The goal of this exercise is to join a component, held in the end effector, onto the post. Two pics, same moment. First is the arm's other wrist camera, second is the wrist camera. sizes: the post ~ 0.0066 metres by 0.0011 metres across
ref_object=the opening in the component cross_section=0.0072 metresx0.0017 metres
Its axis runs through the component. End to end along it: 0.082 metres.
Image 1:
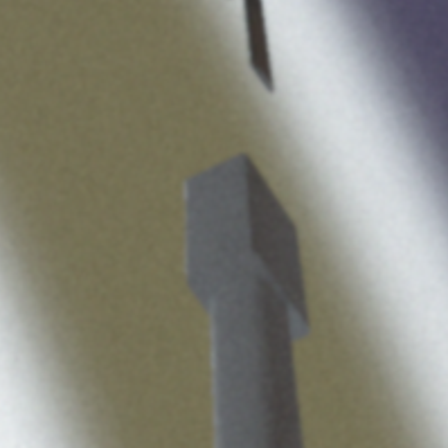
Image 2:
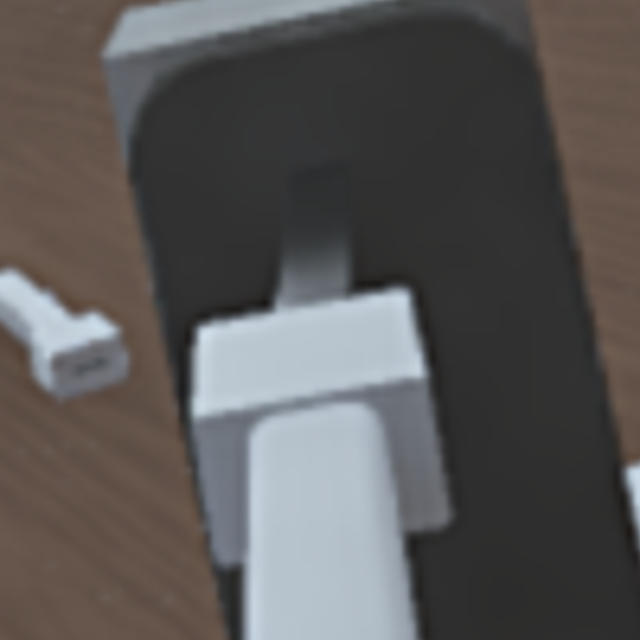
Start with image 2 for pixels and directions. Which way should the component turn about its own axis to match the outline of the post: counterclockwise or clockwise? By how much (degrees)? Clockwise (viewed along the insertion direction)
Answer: counterclockwise, 2°
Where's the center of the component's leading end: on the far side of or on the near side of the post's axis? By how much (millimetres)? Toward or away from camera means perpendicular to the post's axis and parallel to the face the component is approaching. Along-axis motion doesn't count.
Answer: near side, 4.9 mm
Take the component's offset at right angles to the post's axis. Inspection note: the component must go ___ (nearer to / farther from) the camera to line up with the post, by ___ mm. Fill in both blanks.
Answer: Farther from, 4.9 mm
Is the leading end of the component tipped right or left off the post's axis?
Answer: left
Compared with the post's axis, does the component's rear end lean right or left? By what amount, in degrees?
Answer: right, 2°
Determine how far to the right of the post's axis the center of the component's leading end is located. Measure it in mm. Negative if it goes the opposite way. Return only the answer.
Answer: +0.2
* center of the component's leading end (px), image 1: (241, 204)
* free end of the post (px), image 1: (262, 79)
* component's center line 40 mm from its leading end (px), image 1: (259, 437)
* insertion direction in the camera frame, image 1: [0.01, -0.45, 0.89]
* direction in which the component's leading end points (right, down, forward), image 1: [0.01, -0.42, 0.91]
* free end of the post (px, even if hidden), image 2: (312, 332)
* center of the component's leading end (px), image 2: (313, 374)
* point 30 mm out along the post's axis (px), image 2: (307, 454)
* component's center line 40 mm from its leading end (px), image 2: (330, 593)
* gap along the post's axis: 27.6 mm
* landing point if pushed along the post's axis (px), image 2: (317, 272)
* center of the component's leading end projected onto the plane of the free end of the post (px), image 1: (231, 86)
